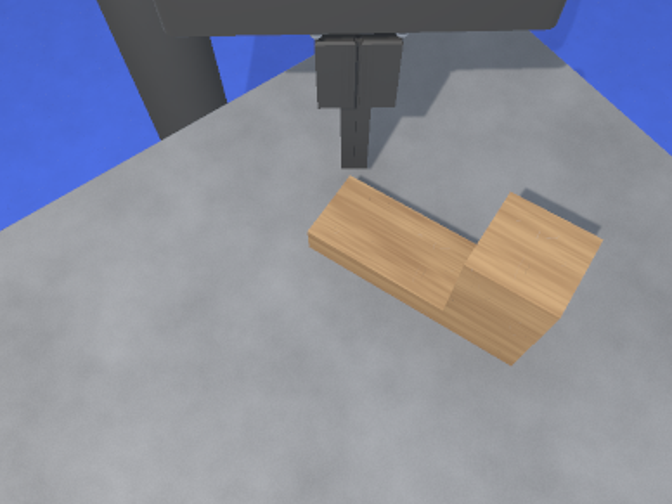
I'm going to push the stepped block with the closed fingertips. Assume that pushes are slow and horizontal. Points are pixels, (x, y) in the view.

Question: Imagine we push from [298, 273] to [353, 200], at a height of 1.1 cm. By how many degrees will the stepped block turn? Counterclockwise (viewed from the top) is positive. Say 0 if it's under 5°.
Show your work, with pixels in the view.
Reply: In the view, it goes mostly up.
The center of mass is at [469, 272]. Projected to the push's height, it's at [463, 284].
The push's line passes left of the center of mass.
Pushing up, left of the center of mass, turns it clockwise.
Answer: -26
